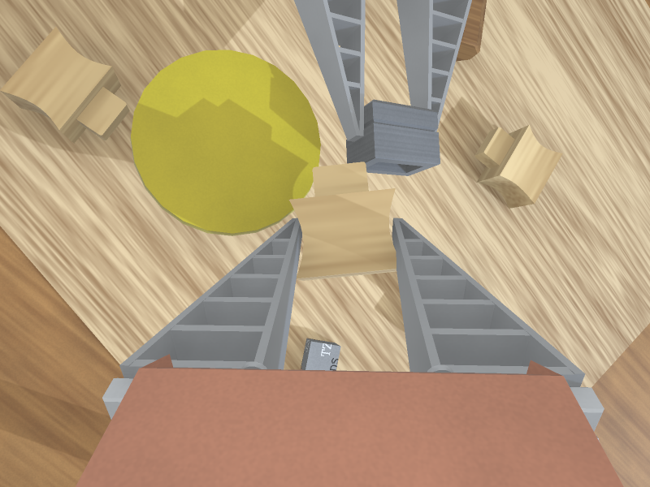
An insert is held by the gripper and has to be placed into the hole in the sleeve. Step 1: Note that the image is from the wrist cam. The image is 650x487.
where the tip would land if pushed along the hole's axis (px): (338, 157)
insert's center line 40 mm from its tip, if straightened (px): (343, 274)
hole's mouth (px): (393, 167)
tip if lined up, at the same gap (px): (393, 177)
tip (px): (339, 167)
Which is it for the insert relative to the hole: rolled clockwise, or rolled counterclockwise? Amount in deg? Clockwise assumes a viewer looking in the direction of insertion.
counterclockwise, 29°
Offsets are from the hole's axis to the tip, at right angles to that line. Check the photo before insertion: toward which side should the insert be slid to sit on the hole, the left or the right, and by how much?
The right, 21.4 mm
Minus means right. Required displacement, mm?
-21.4 mm
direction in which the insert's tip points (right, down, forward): [-0.10, -0.99, 0.12]
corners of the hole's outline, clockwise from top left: (362, 169), (378, 161), (423, 166), (406, 173)
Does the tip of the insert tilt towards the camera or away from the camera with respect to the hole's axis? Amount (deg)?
away, 2°
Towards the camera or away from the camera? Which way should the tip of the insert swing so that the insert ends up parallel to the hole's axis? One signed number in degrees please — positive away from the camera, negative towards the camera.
-2
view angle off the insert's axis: 74°
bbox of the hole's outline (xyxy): [362, 161, 423, 173]
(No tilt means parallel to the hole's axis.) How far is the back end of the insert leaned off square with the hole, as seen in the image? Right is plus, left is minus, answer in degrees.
4°
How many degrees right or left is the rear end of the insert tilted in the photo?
4° right.
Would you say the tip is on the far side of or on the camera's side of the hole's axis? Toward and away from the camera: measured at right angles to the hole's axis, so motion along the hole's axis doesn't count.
camera's side
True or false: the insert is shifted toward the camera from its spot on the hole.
True
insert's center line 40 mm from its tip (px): (349, 273)
